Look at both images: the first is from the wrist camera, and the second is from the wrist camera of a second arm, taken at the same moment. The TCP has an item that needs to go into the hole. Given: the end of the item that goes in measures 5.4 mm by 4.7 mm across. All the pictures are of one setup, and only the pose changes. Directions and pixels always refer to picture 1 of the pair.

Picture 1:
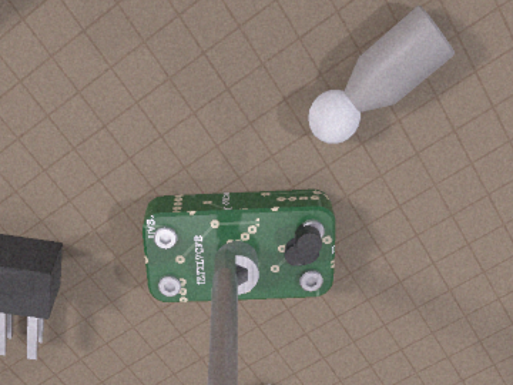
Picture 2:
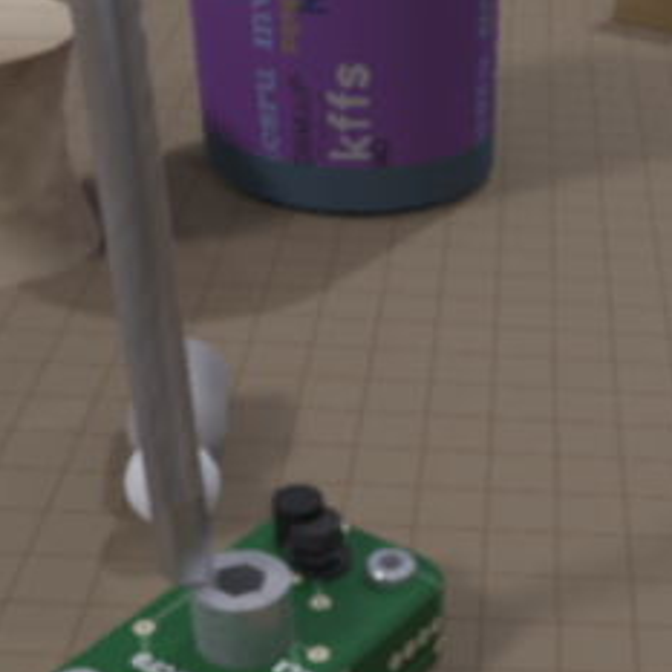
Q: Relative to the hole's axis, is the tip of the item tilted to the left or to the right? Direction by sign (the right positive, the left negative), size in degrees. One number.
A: 0

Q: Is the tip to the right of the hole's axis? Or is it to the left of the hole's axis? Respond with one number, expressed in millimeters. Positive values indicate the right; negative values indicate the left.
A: -2.6

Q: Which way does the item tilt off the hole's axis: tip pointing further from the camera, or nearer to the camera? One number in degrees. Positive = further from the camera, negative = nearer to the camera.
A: 1

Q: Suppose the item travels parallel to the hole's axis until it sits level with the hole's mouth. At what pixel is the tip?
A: (225, 257)

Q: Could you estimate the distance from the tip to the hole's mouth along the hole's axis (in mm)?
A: 0.4 mm

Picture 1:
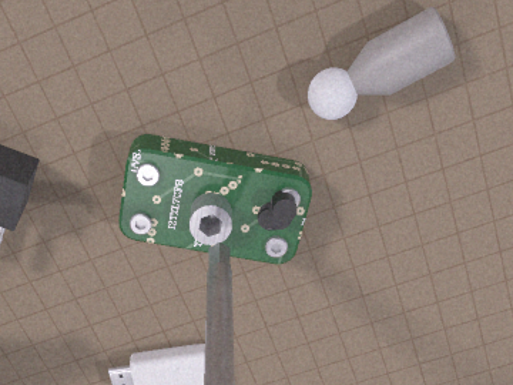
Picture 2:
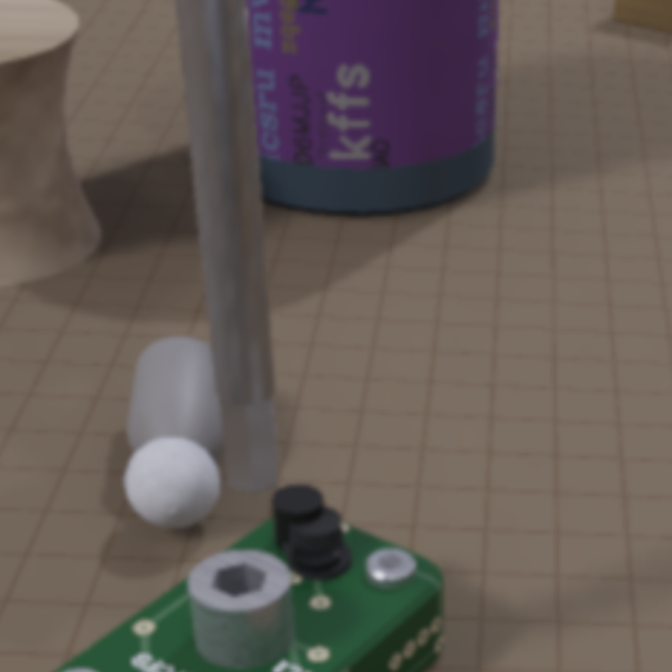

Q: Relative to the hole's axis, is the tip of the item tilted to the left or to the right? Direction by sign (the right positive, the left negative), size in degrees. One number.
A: 0

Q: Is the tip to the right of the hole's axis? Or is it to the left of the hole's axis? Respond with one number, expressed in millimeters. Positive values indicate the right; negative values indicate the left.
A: 2.1

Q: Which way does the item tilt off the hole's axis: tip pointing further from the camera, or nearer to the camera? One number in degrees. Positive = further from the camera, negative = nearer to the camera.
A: 0

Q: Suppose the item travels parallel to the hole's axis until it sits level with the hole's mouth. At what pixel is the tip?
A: (219, 230)

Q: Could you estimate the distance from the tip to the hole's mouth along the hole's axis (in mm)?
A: 11.1 mm

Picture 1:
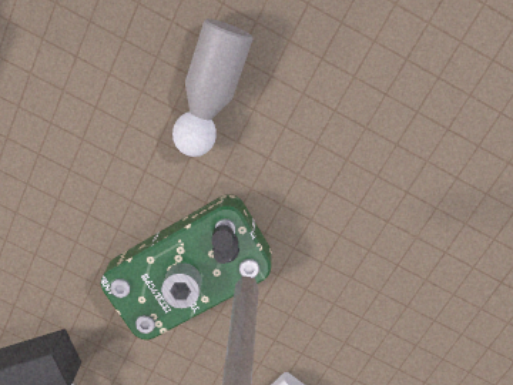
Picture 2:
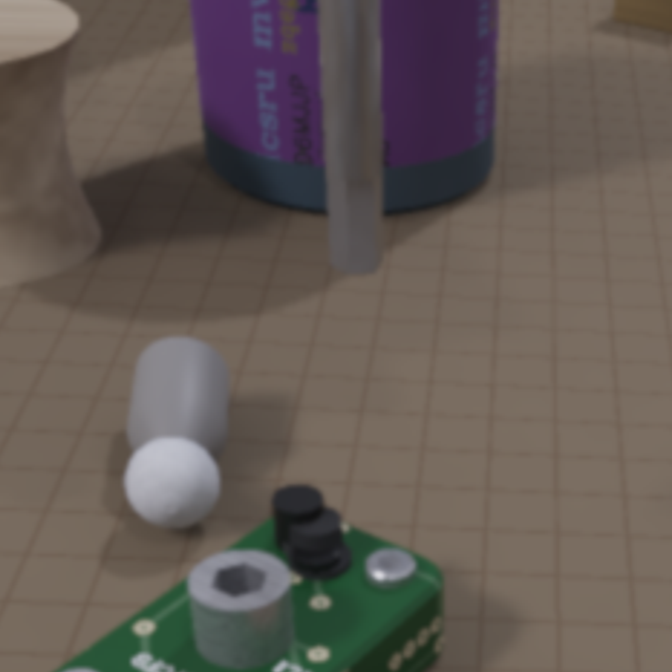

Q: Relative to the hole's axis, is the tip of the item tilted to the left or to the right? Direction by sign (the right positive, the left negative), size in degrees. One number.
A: 0

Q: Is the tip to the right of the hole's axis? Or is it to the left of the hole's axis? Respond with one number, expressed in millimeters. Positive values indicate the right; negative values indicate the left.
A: 15.8

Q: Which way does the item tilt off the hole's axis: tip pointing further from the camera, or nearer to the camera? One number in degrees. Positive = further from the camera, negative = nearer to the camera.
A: 0

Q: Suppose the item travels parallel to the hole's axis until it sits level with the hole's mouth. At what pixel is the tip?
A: (251, 246)

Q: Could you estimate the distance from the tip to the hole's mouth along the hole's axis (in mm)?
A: 25.1 mm

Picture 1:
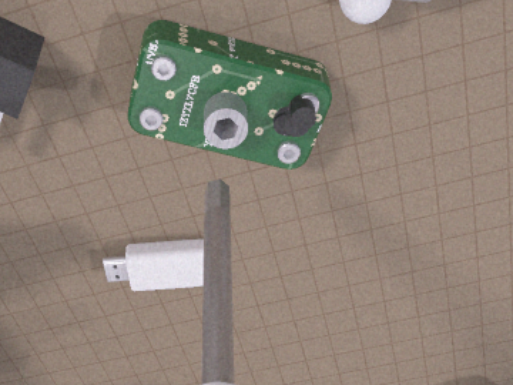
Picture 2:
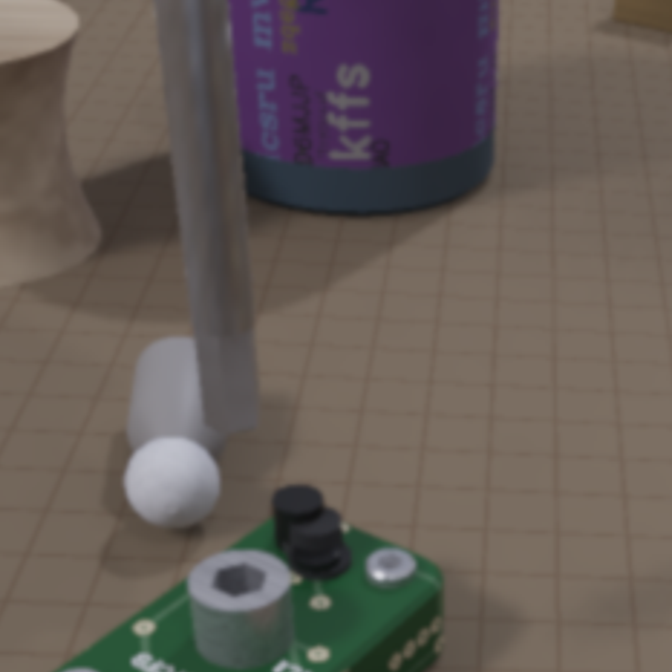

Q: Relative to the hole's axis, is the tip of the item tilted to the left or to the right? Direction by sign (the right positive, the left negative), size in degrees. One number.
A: 0

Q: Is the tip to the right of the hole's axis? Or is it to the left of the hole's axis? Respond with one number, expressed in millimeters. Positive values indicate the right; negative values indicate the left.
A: -2.1

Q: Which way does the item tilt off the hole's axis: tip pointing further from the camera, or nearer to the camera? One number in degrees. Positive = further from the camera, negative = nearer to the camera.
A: 0

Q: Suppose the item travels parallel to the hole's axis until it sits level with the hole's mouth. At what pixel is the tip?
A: (216, 137)

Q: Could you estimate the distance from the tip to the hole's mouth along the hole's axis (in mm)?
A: 20.1 mm
